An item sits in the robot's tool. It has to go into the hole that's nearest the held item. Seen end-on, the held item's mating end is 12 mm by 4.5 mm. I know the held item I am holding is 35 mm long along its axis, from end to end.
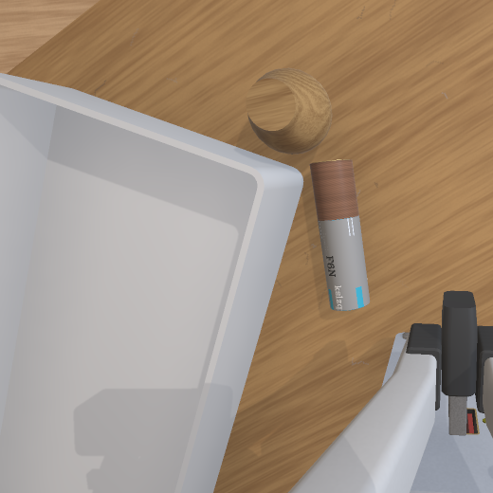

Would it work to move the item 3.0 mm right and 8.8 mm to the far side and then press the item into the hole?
Yes. It's already straight, so go ahead.
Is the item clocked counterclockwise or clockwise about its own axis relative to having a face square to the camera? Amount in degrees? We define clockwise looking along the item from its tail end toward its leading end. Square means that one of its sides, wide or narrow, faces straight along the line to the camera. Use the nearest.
counterclockwise, 3 deg
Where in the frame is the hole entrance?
(467,420)
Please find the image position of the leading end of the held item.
(457,422)
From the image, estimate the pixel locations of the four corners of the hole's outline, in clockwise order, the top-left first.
(458,408), (474,409), (478,433), (460,433)
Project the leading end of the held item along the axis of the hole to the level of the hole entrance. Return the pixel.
(456,438)
